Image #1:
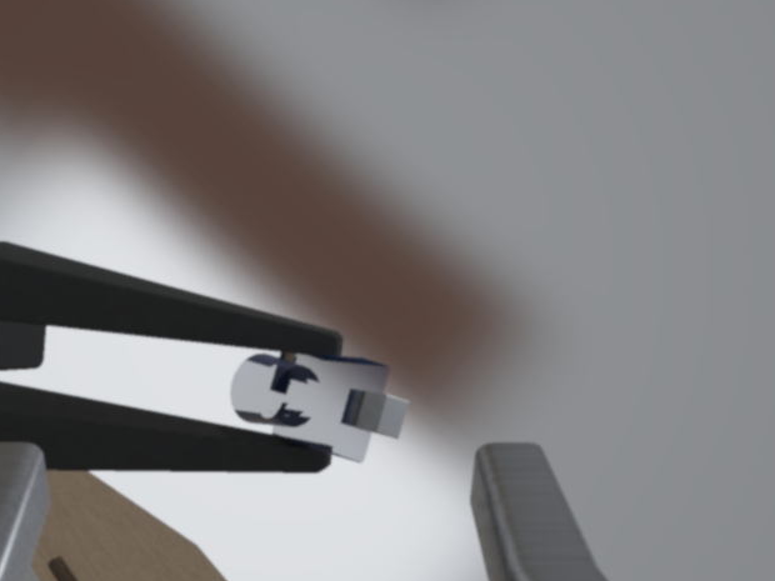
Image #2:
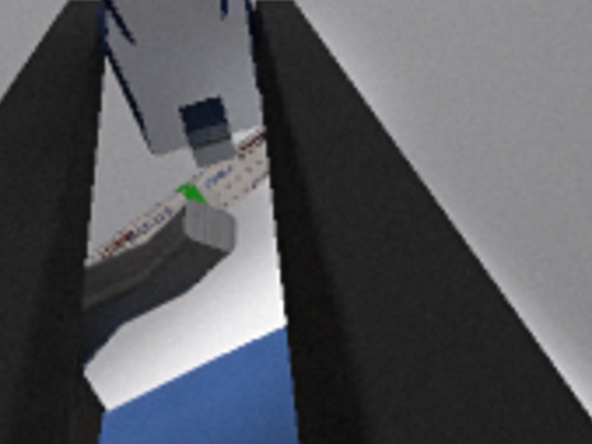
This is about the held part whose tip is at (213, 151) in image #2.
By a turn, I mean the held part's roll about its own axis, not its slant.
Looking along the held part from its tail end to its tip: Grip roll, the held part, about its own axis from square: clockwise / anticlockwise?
anticlockwise
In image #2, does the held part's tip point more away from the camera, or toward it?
away
